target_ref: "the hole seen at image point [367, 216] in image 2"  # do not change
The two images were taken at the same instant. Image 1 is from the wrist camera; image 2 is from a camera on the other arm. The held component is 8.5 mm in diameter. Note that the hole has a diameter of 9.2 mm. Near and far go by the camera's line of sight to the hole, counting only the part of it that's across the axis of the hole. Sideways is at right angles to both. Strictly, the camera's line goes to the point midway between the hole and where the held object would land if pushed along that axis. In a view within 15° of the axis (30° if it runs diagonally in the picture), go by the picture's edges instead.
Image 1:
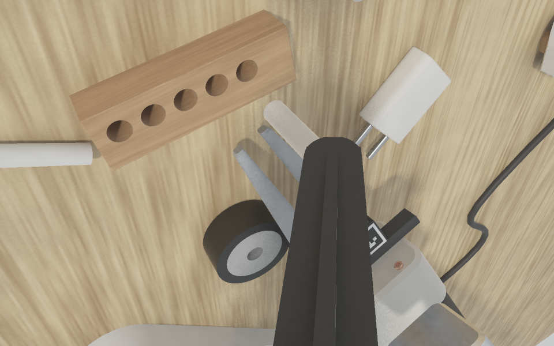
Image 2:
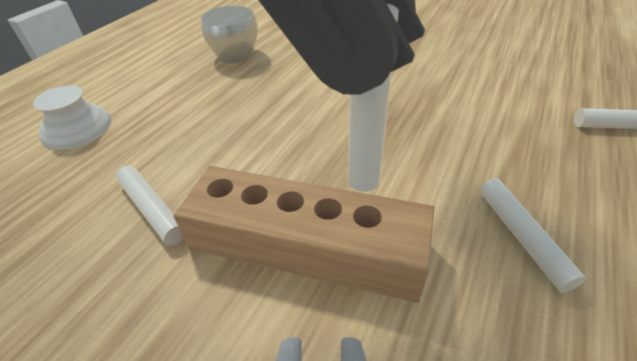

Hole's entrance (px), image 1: (246, 71)
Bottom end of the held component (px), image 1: (273, 110)
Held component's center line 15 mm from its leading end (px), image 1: (295, 132)
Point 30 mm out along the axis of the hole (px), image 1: (286, 109)
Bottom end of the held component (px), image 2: (363, 180)
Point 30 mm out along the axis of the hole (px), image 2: (373, 142)
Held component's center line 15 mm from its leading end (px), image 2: (366, 135)
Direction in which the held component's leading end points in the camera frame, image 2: [0.04, 0.71, 0.70]
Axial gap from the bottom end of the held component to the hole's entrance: 21.1 mm
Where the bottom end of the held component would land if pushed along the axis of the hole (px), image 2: (360, 229)
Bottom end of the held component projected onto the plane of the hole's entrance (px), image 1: (247, 83)
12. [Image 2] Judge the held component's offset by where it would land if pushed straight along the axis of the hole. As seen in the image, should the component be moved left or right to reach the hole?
Right
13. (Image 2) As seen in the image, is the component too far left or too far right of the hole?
Too far left
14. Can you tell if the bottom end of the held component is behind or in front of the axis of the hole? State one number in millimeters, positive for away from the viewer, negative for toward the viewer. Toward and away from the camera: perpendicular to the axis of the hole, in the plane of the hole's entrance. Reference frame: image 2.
-5.3
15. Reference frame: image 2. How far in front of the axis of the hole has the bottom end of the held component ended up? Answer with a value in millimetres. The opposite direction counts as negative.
5.3
